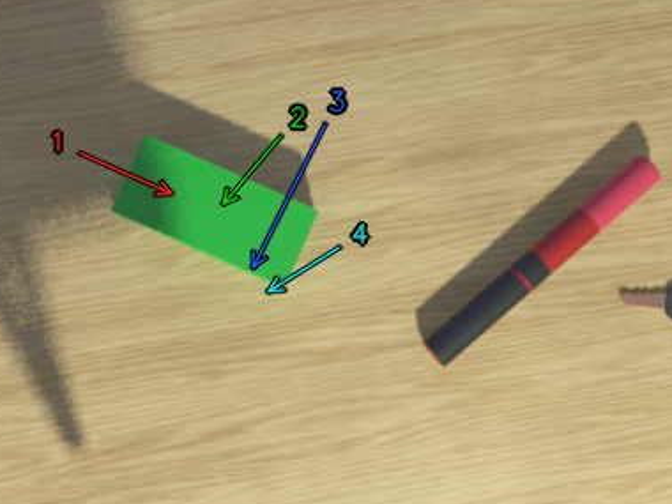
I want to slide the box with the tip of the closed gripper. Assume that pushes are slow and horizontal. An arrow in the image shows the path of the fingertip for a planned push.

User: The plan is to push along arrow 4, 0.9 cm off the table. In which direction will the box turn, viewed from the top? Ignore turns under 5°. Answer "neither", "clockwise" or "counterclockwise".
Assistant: clockwise
